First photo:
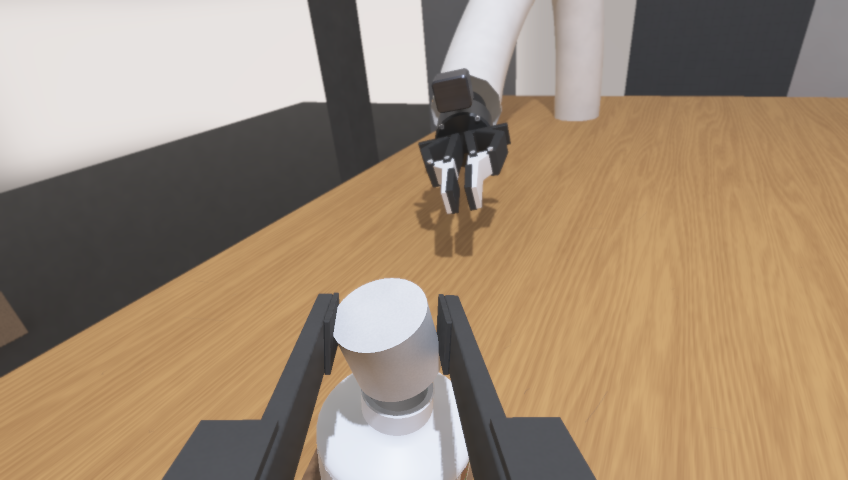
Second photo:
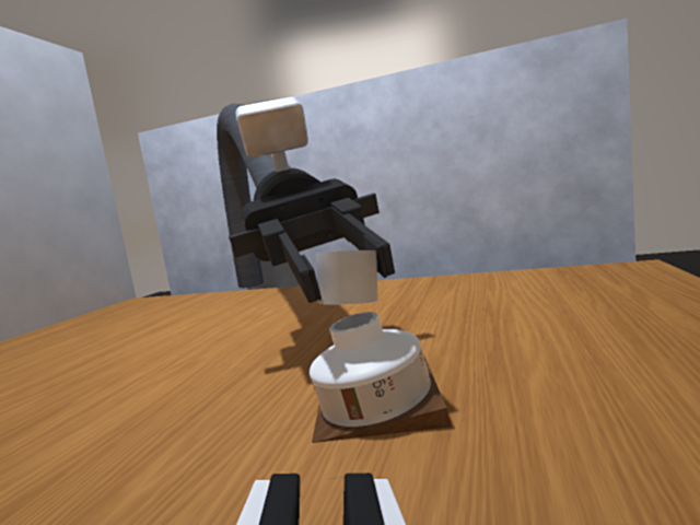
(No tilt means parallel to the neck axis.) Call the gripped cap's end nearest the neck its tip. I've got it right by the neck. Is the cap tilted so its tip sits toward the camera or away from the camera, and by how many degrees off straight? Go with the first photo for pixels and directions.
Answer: Tip away from the camera, 7°
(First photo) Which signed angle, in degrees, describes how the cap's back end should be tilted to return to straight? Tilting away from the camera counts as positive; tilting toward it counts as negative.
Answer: +7°
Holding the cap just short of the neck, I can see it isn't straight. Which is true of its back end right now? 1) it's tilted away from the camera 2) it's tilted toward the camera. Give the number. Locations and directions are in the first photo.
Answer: 2
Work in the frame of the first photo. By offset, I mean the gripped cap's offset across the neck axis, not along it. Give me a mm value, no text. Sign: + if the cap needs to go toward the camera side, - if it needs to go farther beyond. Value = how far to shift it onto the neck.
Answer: 1.1
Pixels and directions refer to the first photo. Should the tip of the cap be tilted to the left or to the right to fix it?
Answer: The tip should be tilted to the left.
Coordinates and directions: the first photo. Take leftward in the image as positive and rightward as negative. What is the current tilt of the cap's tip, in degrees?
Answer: -16°
